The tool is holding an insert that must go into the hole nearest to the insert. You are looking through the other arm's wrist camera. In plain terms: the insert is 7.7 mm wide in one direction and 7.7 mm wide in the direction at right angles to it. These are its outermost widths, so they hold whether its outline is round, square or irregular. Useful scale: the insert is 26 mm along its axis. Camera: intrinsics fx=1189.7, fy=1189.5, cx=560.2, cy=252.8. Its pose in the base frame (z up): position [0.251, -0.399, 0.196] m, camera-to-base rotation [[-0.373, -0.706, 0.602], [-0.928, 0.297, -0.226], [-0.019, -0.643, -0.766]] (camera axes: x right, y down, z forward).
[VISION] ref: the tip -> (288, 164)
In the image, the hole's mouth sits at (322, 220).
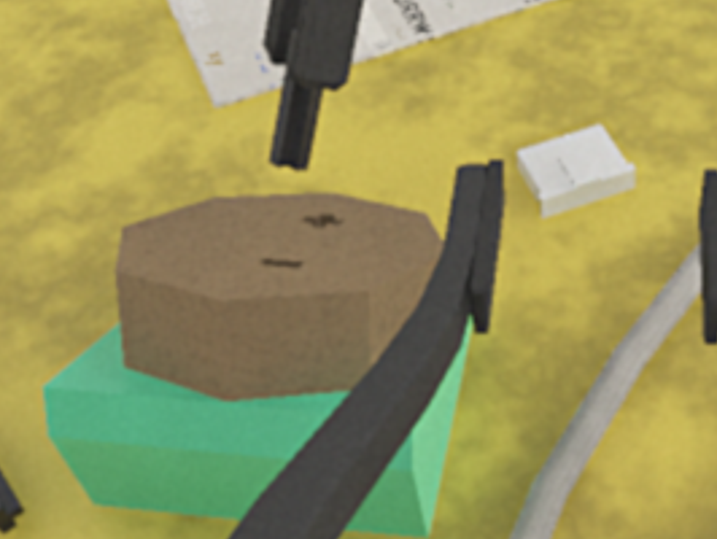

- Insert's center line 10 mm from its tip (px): (298, 113)
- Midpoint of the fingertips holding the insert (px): (302, 74)
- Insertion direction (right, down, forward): [-0.04, 0.94, 0.33]
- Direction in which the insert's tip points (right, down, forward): [-0.25, 0.91, 0.33]
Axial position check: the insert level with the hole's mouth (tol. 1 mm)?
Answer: No
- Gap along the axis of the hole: 12.0 mm
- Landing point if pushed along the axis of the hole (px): (290, 226)
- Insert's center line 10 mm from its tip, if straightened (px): (286, 112)
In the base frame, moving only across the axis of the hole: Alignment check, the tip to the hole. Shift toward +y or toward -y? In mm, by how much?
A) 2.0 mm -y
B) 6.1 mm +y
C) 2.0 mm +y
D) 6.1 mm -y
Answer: D
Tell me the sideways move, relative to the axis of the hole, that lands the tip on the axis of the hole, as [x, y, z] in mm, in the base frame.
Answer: [1.1, -6.1, -2.3]
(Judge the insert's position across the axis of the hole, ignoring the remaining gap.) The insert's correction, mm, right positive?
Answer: 6.0 mm
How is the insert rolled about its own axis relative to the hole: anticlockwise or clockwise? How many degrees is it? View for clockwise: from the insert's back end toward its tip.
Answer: Hard to tell from this view: probably between 37.0° clockwise and 6.0° clockwise. I'd look again from closer, or from another side.
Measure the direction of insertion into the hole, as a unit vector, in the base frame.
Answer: [-0.45, 0.24, -0.86]
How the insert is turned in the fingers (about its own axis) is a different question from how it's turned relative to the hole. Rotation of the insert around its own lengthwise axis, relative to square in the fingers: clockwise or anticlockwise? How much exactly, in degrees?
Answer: Unclear from this view: probably between 4.0° anticlockwise and 34.0° anticlockwise. I'd look again from closer, or from another side.
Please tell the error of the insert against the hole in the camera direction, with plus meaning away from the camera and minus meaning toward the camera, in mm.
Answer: -2.8 mm
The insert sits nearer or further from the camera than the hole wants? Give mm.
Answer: Nearer, 2.8 mm.
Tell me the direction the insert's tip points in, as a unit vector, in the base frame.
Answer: [-0.35, 0.43, -0.83]
